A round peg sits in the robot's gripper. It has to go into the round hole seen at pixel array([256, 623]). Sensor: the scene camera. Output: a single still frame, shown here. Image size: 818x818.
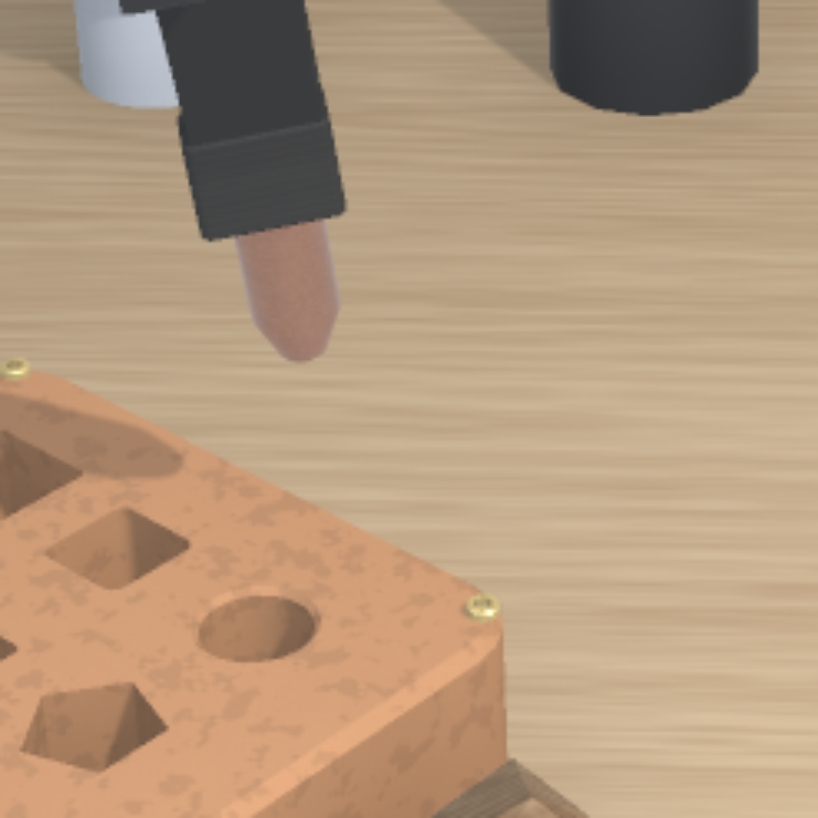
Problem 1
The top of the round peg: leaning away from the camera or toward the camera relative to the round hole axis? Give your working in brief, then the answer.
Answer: If it were straight, the round peg would be seen about 60° from end-on
It's seen about 43° from end-on
Its top leans 60 - 43 = 17° toward the camera, so its bottom points away from the camera
Final answer: Toward
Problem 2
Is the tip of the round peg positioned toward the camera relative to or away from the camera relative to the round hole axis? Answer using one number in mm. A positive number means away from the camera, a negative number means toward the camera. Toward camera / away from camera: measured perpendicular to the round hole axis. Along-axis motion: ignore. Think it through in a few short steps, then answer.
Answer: Bottom at (302, 342), round hole at (256, 623)
Gap along the axis ≈ 33.2 mm
Pushed straight in, it lands at (316, 546)
Its miss has a component of 71.6 px away from the camera
Scale that way ≈ 4.17 px/mm
Offset = 71.6 / 4.17 = 17.2 mm
Final answer: 17.2
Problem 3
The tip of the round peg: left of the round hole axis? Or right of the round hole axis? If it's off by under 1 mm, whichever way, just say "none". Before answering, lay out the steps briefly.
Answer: Bottom at (302, 342), round hole at (256, 623)
Gap along the axis ≈ 33.2 mm
Pushed straight in, it lands at (316, 546)
Its miss has a component of 65.8 px right
Scale that way ≈ 7.31 px/mm
Offset = 65.8 / 7.31 = 9.0 mm
Final answer: Right
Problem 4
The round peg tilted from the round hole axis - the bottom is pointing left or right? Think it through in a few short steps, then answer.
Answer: Bottom at (302, 342)
20 mm back along its center line: (281, 240)
If it were straight, that would be at (293, 212)
The difference has a component of 14.1 px left
At about 7.63 px/mm, that's 14.1 / 7.63 = 1.8 mm
Its top leans asin(1.8 / 20) = 5° that way, so its bottom points right
Final answer: Right
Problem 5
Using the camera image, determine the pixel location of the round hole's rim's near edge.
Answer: (258, 658)
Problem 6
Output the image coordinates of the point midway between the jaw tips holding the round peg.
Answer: (263, 160)
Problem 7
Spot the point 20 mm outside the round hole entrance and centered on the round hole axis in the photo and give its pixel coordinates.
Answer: (246, 499)
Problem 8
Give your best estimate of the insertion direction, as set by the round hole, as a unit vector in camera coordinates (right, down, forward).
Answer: [0.02, 0.89, 0.46]
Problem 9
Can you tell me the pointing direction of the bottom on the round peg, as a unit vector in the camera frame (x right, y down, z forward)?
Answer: [0.07, 0.71, 0.70]
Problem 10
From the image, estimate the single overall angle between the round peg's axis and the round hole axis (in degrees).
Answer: 18
